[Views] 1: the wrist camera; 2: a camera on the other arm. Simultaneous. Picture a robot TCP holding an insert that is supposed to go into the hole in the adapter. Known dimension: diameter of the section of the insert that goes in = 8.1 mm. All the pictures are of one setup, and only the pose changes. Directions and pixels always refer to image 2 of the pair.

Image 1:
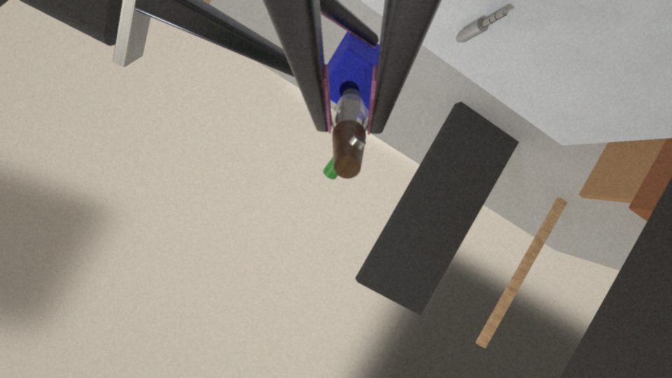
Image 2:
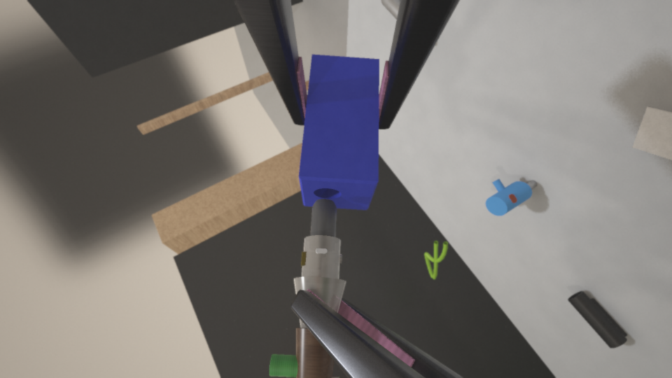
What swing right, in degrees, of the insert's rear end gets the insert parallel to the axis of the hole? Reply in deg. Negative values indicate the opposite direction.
-0.6
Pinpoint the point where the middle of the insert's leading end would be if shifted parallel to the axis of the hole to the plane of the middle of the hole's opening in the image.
(325, 195)

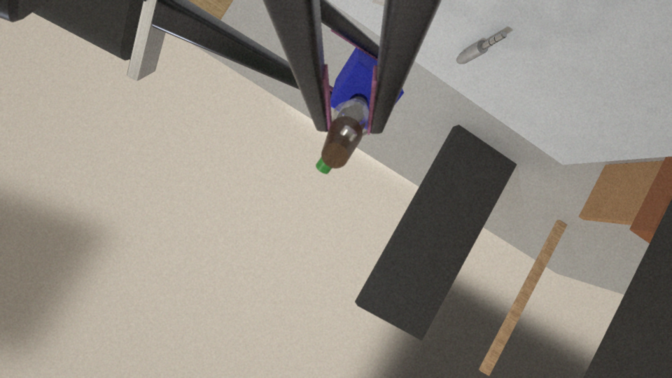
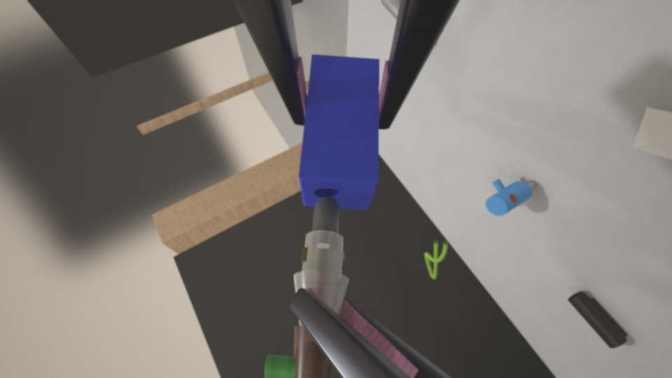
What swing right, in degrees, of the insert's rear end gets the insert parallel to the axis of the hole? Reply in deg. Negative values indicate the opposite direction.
0.6
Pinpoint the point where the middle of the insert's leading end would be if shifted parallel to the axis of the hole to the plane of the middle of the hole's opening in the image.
(328, 193)

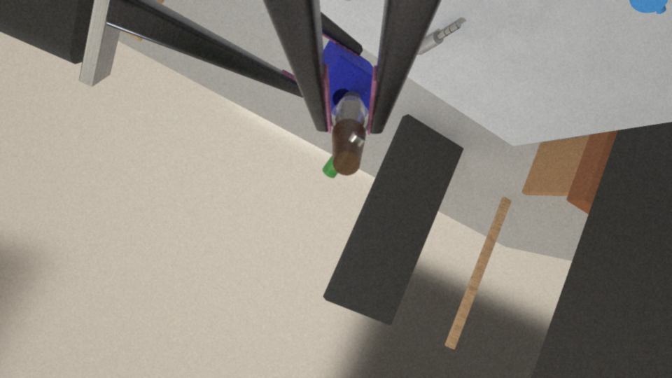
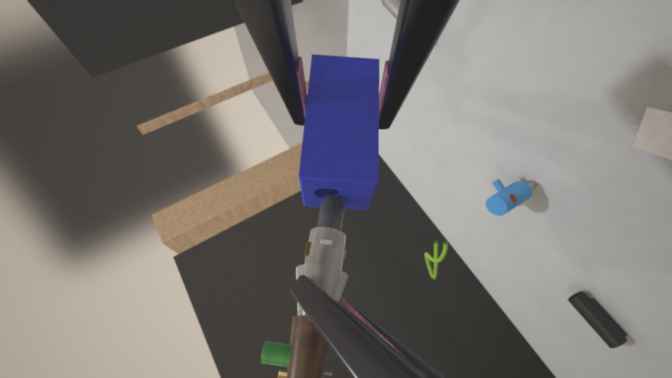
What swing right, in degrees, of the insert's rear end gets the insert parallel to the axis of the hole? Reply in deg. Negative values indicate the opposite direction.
5.0
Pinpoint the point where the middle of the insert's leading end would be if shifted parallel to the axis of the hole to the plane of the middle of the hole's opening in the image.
(334, 198)

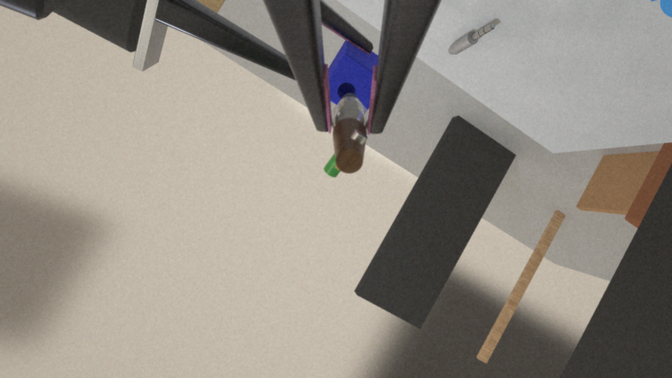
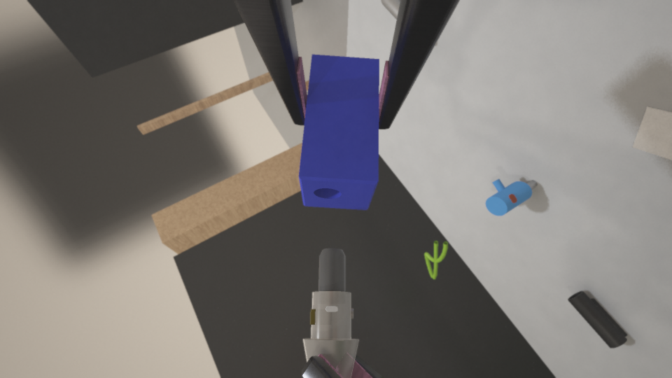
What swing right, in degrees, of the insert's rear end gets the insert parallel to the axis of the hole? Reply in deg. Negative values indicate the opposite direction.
-2.6
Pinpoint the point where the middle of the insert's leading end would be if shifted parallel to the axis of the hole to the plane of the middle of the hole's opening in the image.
(335, 195)

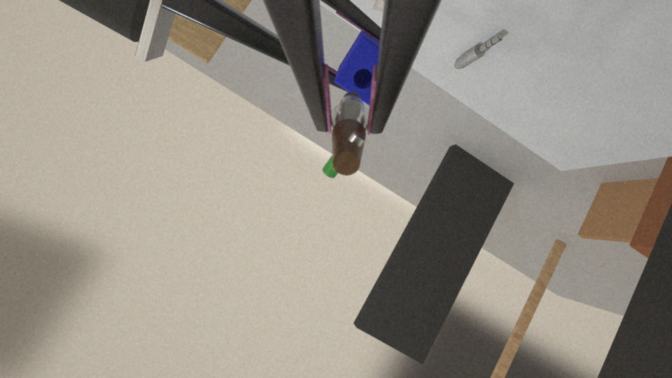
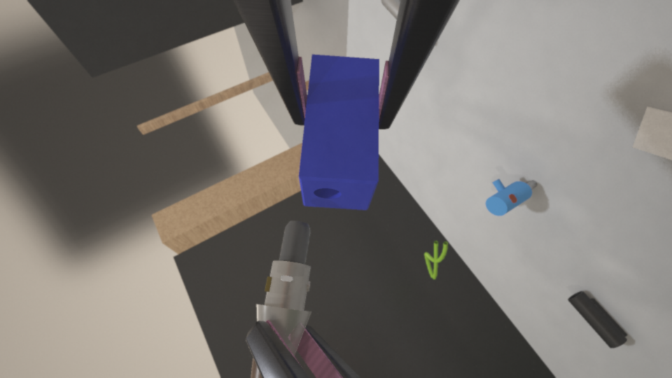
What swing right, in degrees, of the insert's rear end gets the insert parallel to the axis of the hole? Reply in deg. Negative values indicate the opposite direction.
4.0
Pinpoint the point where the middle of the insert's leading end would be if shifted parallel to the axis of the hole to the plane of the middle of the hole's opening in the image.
(302, 191)
